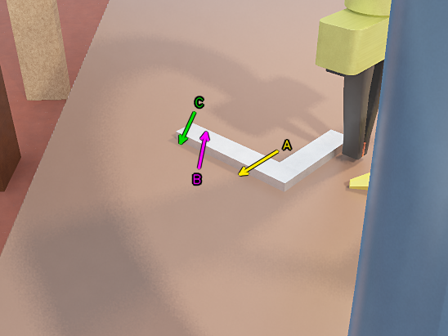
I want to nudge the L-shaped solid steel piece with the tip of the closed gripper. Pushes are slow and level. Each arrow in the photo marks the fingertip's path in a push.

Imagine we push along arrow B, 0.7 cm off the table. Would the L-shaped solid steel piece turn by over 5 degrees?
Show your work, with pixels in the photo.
The push goes from (199, 167) to (206, 132).
In the photo, it goes mostly up.
The center of mass is at (266, 154).
The push's line passes left of the center of mass.
Pushing up, left of the center of mass, turns it clockwise.
Answer: Yes.
